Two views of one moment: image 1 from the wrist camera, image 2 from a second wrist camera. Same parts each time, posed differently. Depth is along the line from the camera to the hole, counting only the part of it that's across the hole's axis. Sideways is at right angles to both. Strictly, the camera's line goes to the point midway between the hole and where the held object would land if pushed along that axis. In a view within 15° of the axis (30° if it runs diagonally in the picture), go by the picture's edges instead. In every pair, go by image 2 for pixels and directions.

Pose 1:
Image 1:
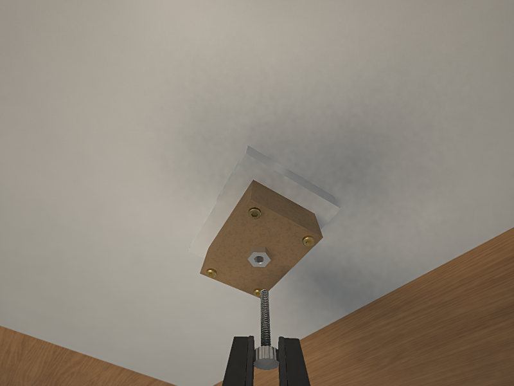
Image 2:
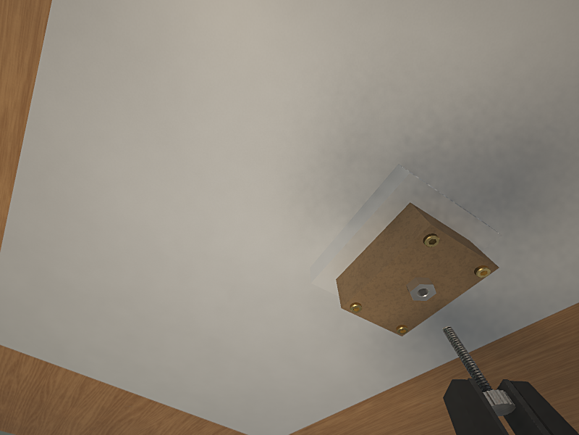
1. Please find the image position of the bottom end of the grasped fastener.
[447, 328]
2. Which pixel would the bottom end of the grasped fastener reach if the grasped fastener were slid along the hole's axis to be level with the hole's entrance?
[427, 297]

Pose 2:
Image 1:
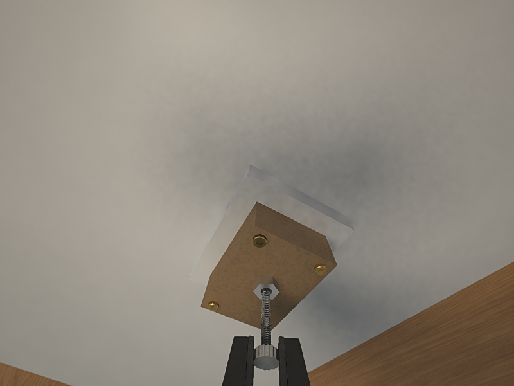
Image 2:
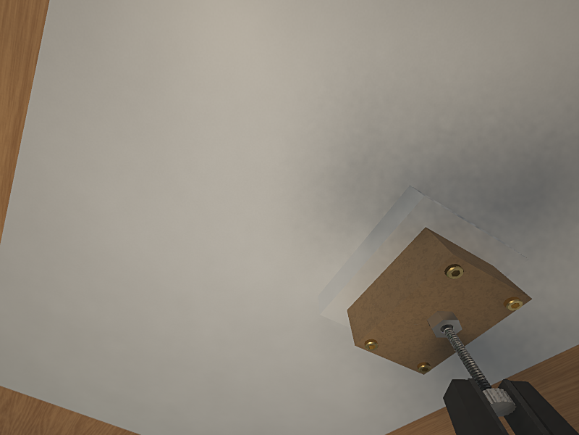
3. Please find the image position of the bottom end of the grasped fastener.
[448, 330]
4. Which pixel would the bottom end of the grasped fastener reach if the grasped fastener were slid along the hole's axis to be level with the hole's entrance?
[447, 328]

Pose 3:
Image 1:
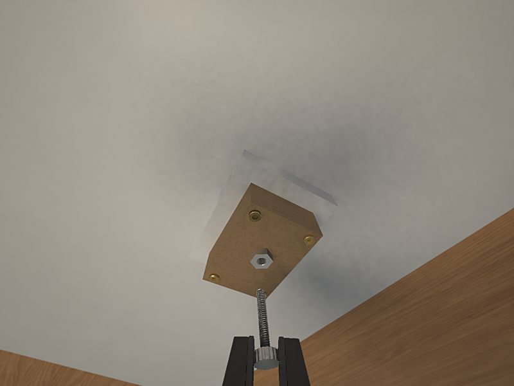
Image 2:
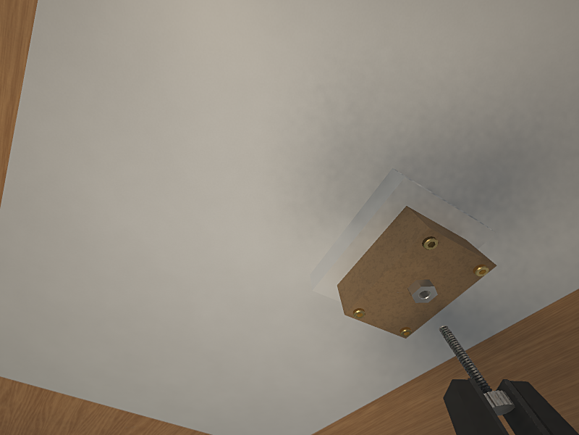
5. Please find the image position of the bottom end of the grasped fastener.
[443, 328]
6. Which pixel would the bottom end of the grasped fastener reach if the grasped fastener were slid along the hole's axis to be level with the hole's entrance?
[422, 296]

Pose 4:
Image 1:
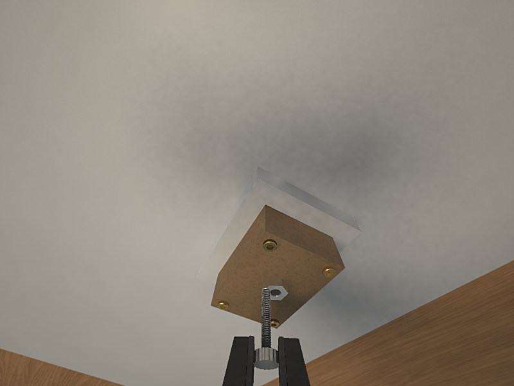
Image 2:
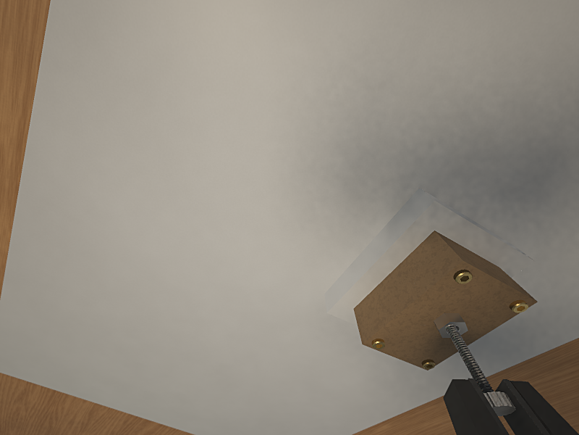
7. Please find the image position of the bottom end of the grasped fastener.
[450, 326]
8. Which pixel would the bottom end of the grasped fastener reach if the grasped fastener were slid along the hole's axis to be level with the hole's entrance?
[446, 321]

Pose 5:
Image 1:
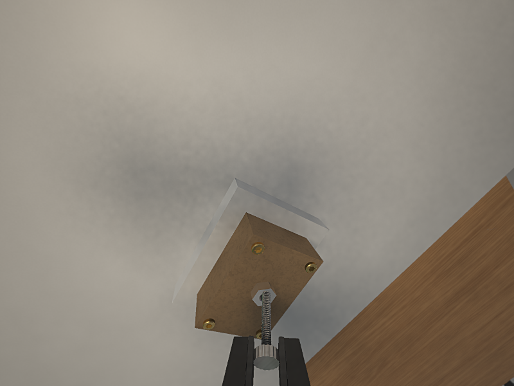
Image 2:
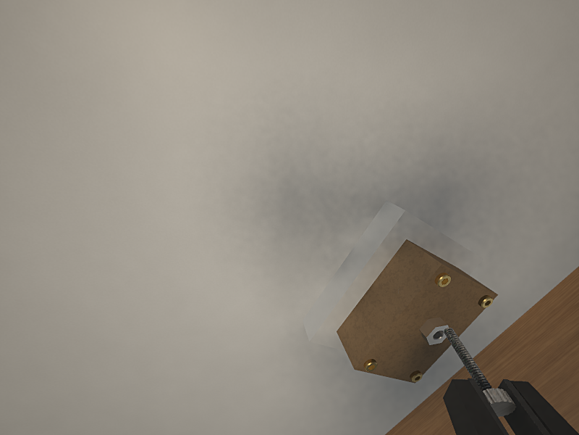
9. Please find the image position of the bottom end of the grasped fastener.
[448, 330]
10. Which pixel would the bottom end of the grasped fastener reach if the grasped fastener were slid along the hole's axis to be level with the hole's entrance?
[442, 324]

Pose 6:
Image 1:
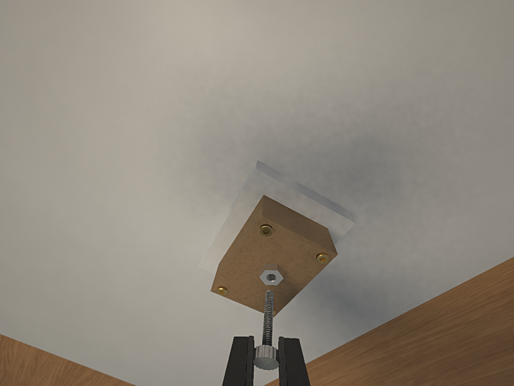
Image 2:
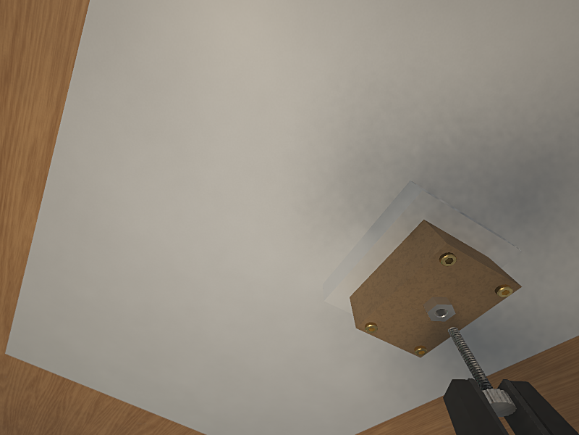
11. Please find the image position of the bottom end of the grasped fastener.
[452, 330]
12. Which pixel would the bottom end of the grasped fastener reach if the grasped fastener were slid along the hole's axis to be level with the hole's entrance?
[440, 310]
